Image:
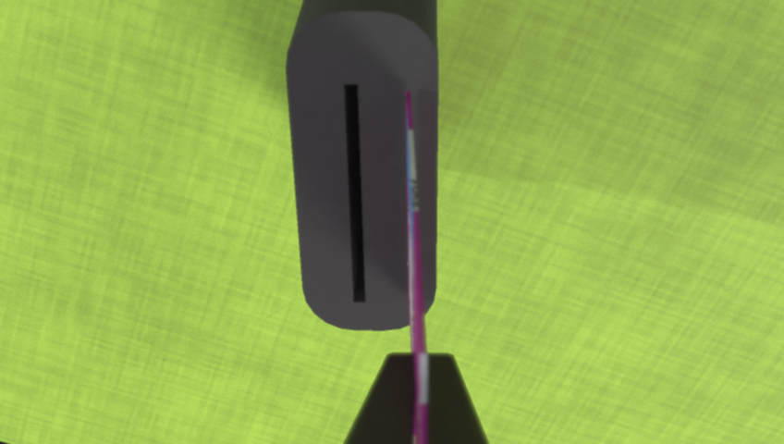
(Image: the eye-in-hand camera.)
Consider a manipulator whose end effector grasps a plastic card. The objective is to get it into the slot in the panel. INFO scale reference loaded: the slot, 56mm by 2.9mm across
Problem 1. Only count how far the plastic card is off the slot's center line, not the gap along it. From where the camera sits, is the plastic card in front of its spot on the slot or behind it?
in front
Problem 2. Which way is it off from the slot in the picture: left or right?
Right
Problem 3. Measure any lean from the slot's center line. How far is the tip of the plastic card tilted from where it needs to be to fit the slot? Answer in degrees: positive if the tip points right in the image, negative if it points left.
-2°
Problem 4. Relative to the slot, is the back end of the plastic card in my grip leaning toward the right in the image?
Yes
